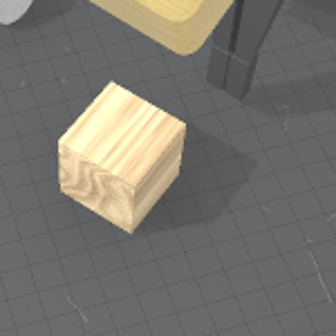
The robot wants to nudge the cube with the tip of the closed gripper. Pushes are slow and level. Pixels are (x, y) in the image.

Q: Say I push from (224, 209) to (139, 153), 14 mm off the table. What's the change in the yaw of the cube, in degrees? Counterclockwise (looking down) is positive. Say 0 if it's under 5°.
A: 24

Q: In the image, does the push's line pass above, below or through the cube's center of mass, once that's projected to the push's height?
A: Above it

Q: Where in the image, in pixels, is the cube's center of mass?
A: (121, 158)

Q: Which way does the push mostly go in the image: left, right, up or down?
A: left
